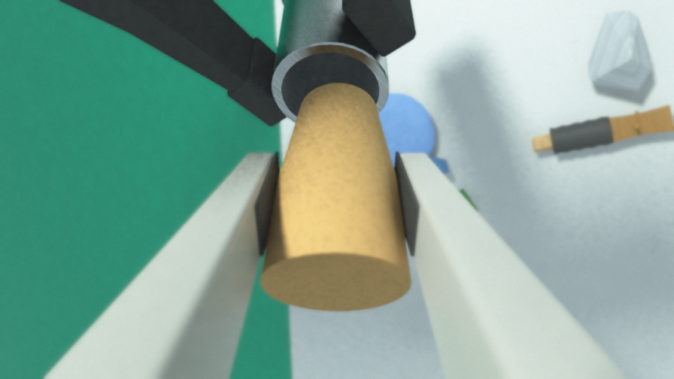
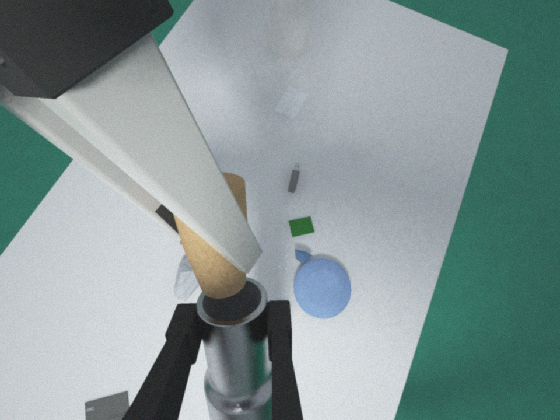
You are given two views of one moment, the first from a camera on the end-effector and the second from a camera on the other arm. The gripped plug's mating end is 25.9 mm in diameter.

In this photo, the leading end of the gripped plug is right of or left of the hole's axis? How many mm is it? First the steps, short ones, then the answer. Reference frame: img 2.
Tip at (223, 282), hole at (232, 298)
Gap along the axis ≈ 9.5 mm
Pushed straight in, it lands at (225, 298)
Its miss has a component of 6.7 px left
Scale that way ≈ 2.27 px/mm
Offset = 6.7 / 2.27 = 3.0 mm
Final answer: Left, 3.0 mm

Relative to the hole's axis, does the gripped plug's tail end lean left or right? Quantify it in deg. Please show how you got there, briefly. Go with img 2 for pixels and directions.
Tip at (223, 282)
10 mm back along its center line: (220, 263)
If it were straight, that would be at (221, 263)
The difference has a component of 0.7 px left
At about 2.44 px/mm, that's 0.7 / 2.44 = 0.3 mm
Its tail end leans asin(0.3 / 10) = 2° that way, so its tip points right
Final answer: Left, 2°
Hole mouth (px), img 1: (330, 94)
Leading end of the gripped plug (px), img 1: (338, 114)
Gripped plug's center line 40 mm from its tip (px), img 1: (336, 258)
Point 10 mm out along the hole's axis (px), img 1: (329, 121)
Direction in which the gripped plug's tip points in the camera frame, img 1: [0.01, -0.81, 0.59]
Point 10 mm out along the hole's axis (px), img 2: (230, 280)
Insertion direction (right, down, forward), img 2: [0.01, 0.90, 0.44]
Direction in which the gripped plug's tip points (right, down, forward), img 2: [0.04, 0.88, 0.47]
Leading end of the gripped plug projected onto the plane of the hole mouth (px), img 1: (338, 88)

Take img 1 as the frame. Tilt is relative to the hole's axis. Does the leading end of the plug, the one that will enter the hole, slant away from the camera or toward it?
away

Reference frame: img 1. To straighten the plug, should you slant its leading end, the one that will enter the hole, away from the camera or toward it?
toward
